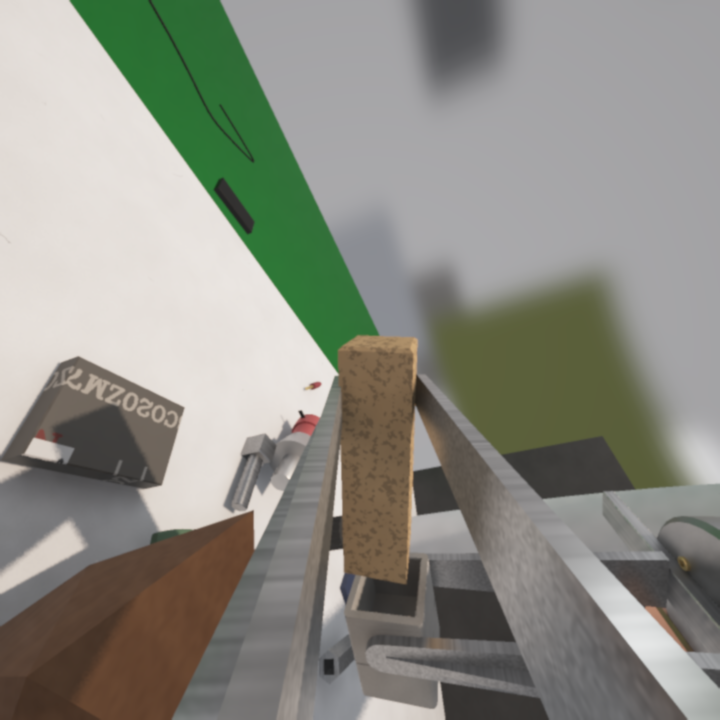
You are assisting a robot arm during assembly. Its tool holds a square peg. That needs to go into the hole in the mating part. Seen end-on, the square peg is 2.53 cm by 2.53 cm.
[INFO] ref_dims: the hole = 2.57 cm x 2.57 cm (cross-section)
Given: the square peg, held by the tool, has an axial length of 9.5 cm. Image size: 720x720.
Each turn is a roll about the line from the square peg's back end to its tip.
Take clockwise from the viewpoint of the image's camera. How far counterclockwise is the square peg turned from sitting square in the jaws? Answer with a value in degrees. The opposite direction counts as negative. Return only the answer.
-14
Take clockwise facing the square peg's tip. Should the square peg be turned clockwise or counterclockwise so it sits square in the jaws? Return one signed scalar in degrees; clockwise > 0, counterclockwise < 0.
14
